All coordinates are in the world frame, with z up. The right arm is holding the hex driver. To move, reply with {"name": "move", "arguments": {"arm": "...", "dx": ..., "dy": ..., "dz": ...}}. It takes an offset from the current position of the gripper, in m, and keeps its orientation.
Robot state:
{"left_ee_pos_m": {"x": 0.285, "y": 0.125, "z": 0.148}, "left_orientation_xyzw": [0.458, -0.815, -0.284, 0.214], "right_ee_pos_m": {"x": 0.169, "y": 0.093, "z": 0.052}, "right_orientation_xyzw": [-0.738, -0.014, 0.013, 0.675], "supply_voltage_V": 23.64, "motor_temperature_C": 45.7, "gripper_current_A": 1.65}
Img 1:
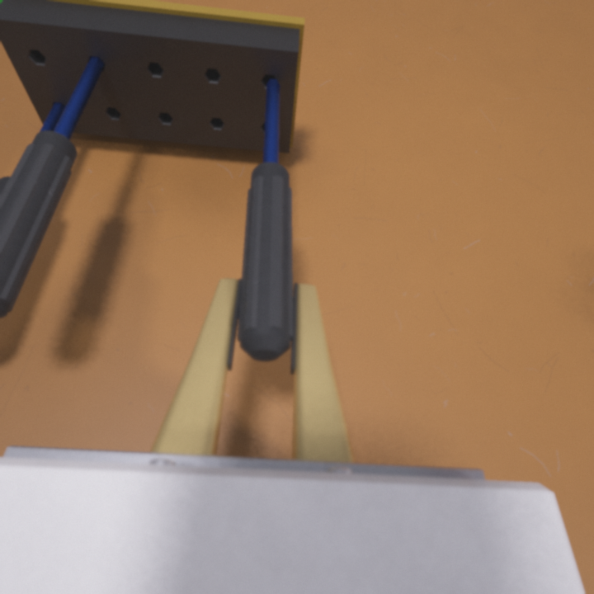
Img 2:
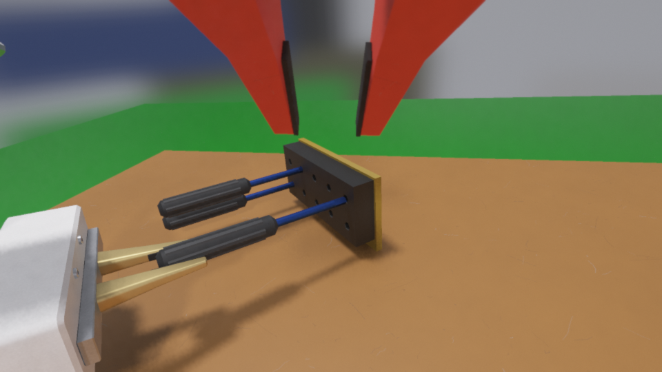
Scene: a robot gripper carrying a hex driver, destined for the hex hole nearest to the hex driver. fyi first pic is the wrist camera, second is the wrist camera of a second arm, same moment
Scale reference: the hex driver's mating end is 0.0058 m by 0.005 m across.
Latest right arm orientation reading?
[-0.738, -0.014, 0.013, 0.675]

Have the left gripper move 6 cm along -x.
{"name": "move", "arguments": {"arm": "left", "dx": -0.060, "dy": 0.000, "dz": 0.000}}
